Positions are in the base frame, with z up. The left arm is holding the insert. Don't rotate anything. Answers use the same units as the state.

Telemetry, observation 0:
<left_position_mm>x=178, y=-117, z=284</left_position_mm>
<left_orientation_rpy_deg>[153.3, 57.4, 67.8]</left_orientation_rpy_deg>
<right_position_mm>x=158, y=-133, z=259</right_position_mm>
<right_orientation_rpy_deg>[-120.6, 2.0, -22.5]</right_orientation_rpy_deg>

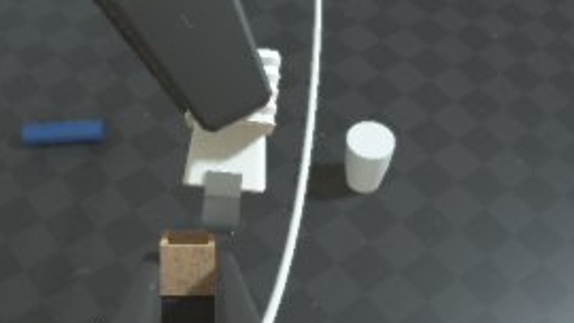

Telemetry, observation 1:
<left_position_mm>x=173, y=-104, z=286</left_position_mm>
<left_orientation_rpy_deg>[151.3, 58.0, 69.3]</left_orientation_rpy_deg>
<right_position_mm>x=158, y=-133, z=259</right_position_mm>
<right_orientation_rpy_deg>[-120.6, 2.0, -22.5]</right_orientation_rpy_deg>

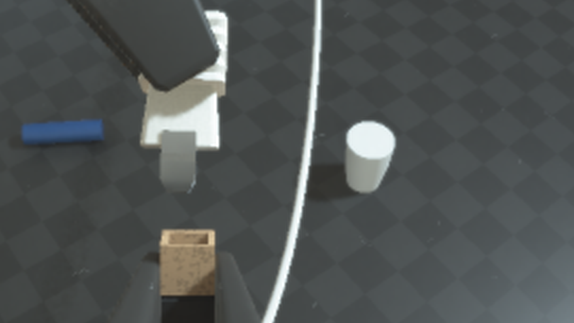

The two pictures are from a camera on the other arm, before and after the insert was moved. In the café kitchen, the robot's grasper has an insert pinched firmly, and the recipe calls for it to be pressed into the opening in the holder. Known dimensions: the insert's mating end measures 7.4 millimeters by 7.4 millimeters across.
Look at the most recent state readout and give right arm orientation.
[-120.6, 2.0, -22.5]
